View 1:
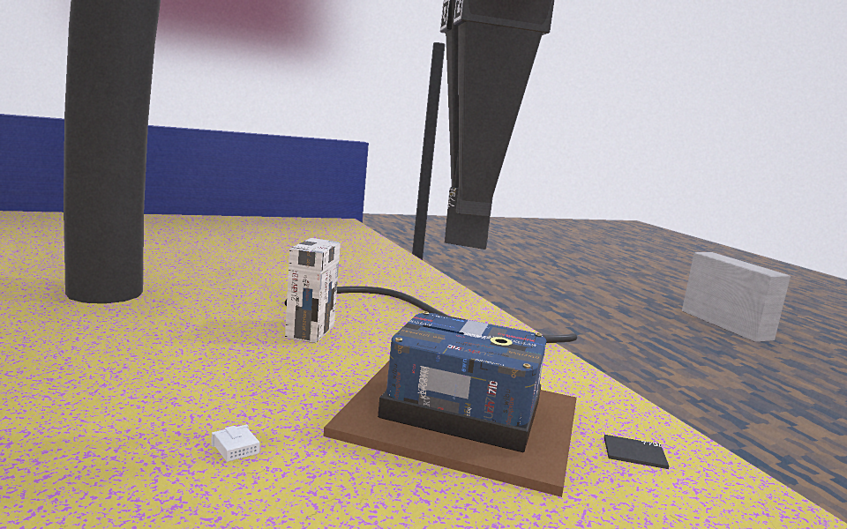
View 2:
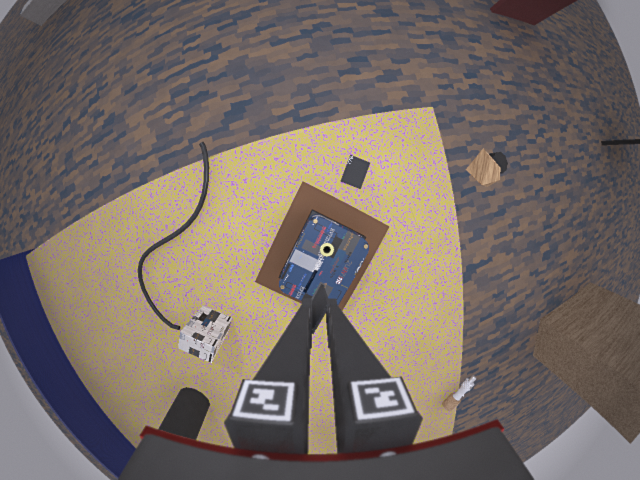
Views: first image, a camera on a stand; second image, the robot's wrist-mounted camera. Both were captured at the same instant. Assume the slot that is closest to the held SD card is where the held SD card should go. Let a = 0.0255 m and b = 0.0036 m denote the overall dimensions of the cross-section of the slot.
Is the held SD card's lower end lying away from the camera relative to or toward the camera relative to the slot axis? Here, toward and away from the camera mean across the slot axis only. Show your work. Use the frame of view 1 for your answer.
View 1: leading end at [465, 245], slot at [443, 329]
View 2: leading end at [315, 297], slot at [310, 281]
Let g be the gap along the axis, d the offset away from view 1's camera, and s the offset to the right in view 1
s ≈ 7.0 mm
In view 1 it looks 48.2 mm out along the axis: 0.94 g + 0.33 d = 48.2
In view 2 it looks 3.6 mm across the axis (right is positive): -0.97 d + 0.25 s = 3.6
Solving: g = 51.9 mm, d = -1.9 mm
Final answer: toward
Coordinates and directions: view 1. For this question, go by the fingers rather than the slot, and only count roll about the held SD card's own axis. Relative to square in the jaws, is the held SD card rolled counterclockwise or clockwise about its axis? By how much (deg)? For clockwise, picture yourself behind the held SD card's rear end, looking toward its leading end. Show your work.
Across its leading end, its midline runs from [444, 242] to [486, 249]
Square in the fingers, that would run from [444, 245] to [485, 246]
So it's rolled about 27° clockwise
Final answer: clockwise, 27°
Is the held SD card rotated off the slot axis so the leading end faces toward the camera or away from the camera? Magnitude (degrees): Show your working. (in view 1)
If it were straight, the held SD card would be seen about 78° from end-on
It's seen about 73° from end-on
Its rear end leans 78 - 73 = 5° toward the camera, so its leading end points away from the camera
Final answer: away, 5°
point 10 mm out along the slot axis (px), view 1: [444, 313]
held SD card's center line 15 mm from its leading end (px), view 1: [468, 220]
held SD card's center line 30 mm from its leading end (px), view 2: [319, 318]
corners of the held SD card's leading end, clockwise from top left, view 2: [321, 283], [323, 284], [309, 311], [307, 310]
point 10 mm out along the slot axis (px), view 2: [310, 285]
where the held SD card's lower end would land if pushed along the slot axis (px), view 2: [314, 275]
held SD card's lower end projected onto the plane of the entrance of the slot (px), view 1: [454, 332]
